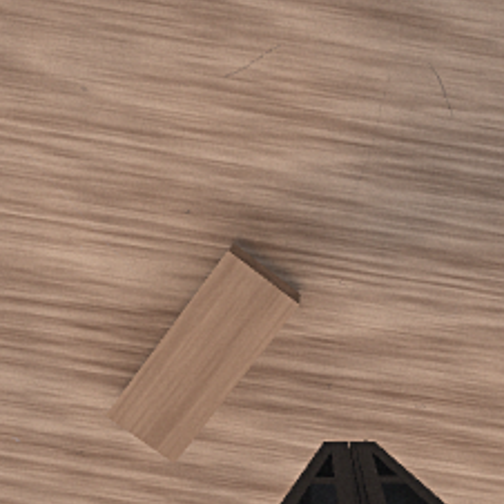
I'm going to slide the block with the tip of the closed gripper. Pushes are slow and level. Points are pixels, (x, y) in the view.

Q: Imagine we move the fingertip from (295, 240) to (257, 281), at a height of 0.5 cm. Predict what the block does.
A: It slides along with almost no turn.
